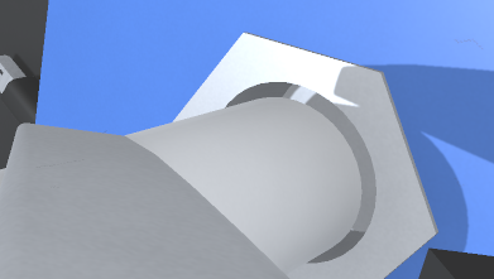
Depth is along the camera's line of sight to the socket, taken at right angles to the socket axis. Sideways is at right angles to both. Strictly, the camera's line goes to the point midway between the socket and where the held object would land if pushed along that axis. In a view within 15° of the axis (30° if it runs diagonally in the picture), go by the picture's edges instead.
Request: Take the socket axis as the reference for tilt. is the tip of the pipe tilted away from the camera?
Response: yes
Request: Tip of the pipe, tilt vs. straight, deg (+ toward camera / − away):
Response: -3°
